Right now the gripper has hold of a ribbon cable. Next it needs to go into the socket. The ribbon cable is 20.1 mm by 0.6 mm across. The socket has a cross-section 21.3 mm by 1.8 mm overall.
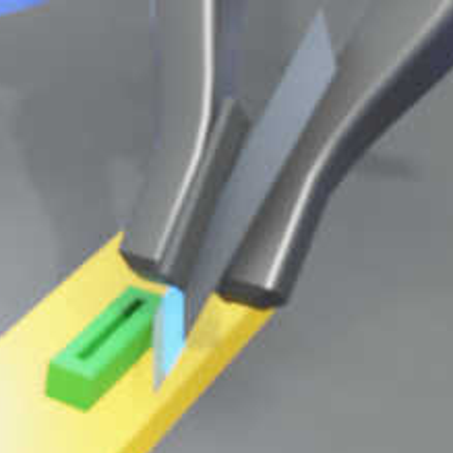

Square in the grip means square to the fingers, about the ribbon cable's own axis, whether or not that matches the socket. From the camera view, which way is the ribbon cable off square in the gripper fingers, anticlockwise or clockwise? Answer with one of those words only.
anticlockwise
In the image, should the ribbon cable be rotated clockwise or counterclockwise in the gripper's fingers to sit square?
clockwise
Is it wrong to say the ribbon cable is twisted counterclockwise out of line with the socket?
No
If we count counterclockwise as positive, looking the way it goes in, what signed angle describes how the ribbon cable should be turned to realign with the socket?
-26°
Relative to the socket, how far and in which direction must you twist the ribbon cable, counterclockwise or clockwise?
Twist it 26° clockwise.
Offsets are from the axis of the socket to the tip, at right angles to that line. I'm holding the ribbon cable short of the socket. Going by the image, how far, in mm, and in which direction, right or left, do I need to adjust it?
7.2 mm, left
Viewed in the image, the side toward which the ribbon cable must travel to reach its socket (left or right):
Left
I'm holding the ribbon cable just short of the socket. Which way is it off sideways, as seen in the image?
Right.
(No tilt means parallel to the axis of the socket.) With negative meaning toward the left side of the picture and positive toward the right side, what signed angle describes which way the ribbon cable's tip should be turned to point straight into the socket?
+15°
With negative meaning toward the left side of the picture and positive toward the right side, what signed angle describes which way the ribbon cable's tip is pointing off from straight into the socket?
-15°
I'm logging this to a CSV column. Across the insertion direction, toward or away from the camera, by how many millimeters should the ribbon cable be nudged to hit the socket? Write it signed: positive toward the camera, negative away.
-6.4
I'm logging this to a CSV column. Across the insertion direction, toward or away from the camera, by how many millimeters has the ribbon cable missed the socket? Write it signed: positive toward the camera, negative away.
6.4
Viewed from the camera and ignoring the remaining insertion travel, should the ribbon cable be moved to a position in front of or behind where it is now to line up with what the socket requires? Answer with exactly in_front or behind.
behind
